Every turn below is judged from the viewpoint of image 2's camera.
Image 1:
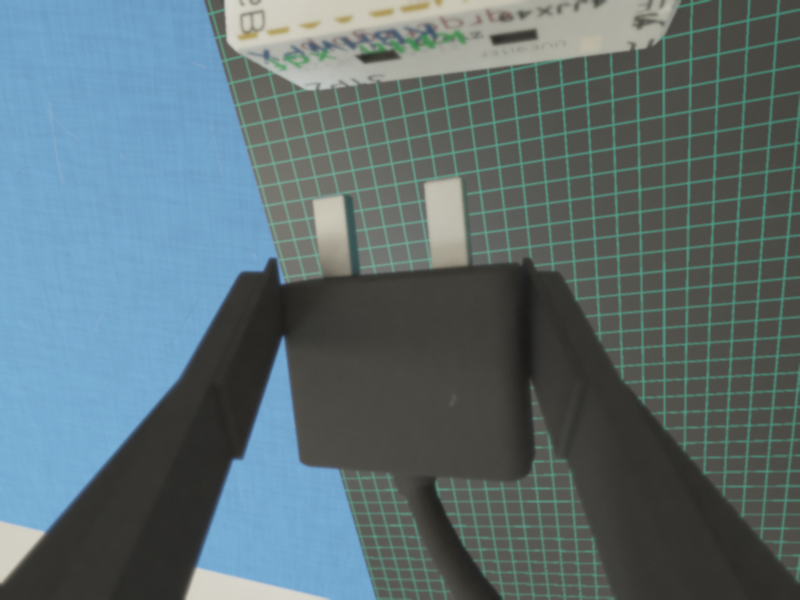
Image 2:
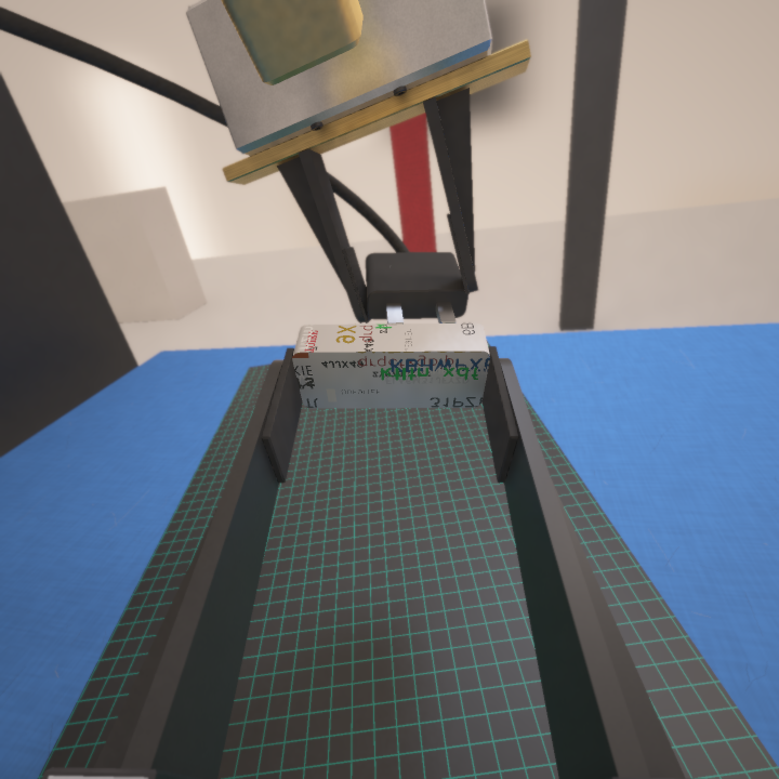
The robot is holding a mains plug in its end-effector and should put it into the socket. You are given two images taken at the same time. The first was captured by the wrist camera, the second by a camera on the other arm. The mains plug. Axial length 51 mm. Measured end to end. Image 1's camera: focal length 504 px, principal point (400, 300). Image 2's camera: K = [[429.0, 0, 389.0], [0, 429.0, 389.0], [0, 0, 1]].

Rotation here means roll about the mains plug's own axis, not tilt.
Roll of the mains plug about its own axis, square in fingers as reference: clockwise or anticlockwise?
Clockwise
